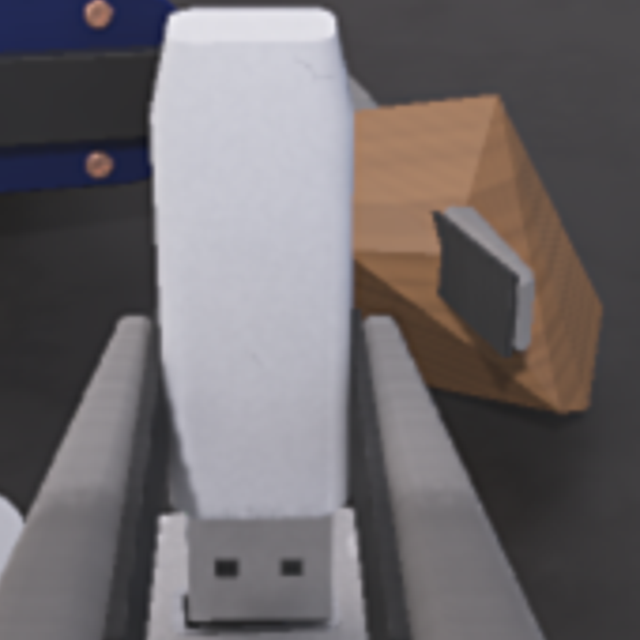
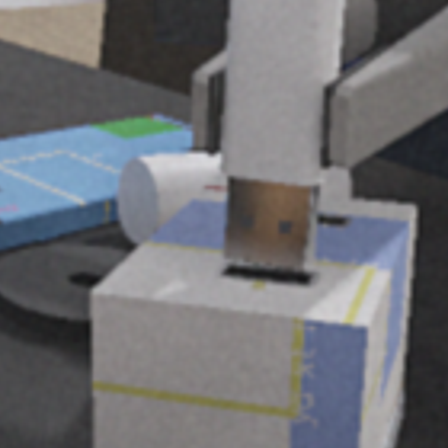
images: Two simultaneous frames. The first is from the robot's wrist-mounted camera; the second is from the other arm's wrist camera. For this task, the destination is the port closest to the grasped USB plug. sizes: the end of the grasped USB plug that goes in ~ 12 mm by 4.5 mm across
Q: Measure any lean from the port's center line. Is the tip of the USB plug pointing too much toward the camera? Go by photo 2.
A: Yes
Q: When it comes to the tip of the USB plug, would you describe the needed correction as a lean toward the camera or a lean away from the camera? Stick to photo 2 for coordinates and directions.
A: Away
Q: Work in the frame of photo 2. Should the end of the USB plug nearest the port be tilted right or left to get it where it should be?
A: right
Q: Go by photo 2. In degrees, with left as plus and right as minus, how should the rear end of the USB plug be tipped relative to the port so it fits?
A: +2°
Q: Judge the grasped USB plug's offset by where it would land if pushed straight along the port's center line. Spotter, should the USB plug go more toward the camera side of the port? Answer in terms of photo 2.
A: Yes
